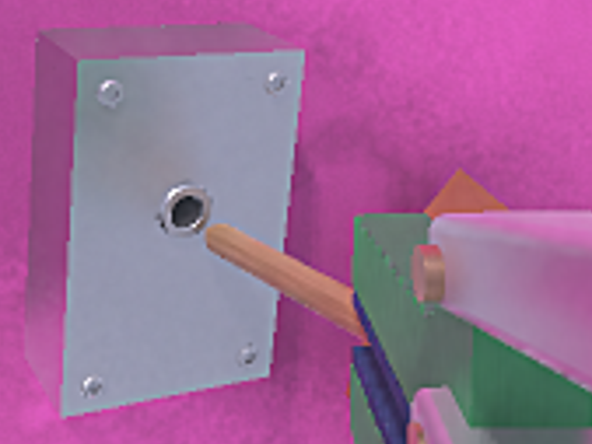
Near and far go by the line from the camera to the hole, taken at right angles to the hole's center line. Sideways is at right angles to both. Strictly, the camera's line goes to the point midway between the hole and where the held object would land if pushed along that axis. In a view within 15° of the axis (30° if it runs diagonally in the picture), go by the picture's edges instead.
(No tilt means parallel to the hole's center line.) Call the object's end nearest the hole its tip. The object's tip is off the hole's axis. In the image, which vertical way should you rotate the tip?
Up
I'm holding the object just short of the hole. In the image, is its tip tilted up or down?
Down
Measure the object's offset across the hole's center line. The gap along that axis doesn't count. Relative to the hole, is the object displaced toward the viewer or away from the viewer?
Away from the viewer
